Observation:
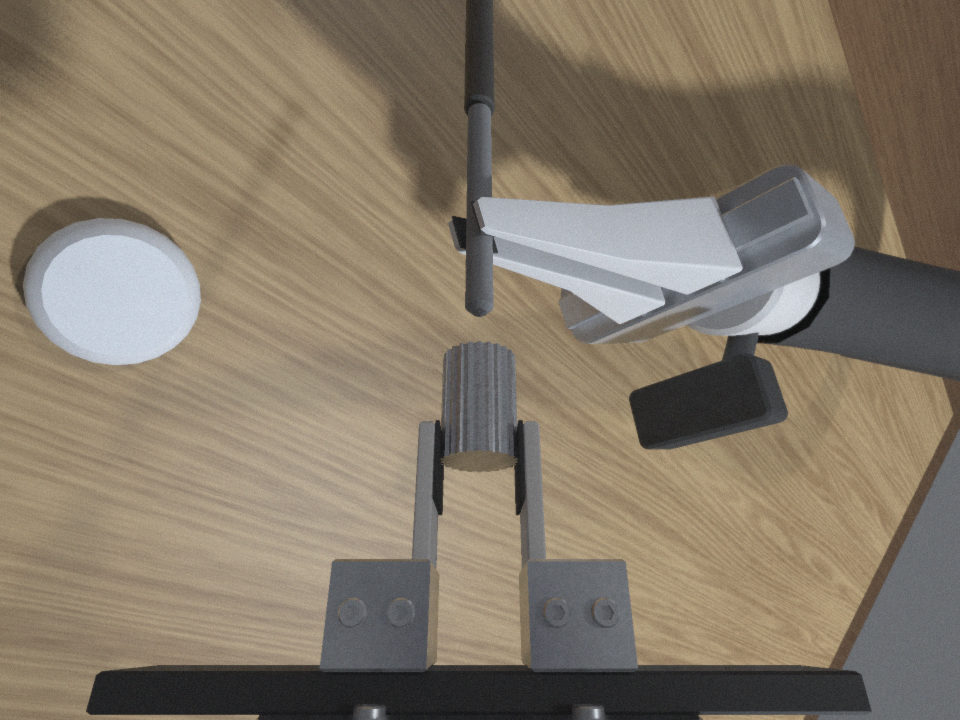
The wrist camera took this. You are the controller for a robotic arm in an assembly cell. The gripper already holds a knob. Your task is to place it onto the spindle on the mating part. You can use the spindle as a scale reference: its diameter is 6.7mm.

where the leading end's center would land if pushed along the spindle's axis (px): [479, 313]
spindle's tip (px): [479, 313]
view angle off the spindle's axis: 58.2°
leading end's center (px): [479, 358]
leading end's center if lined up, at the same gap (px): [479, 358]
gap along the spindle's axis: 0.012 m
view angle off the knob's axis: 63.0°
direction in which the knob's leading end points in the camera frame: [0.00, -0.89, 0.45]
